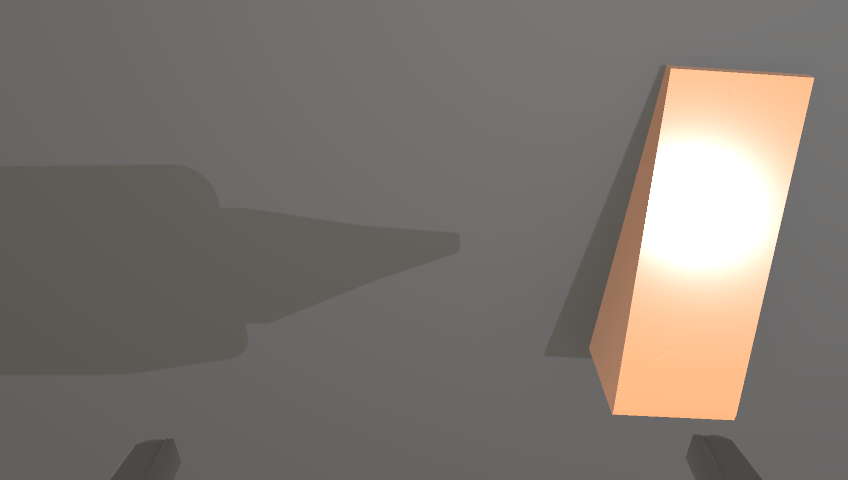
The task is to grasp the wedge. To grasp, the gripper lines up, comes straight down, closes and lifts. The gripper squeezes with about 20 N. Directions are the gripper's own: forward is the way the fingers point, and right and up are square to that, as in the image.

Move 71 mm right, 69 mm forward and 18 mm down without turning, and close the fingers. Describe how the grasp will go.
It's held firmly, and lifts cleanly.

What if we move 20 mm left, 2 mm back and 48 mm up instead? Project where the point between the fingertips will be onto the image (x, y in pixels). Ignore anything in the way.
[279, 220]

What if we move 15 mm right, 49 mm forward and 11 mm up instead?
[492, 250]
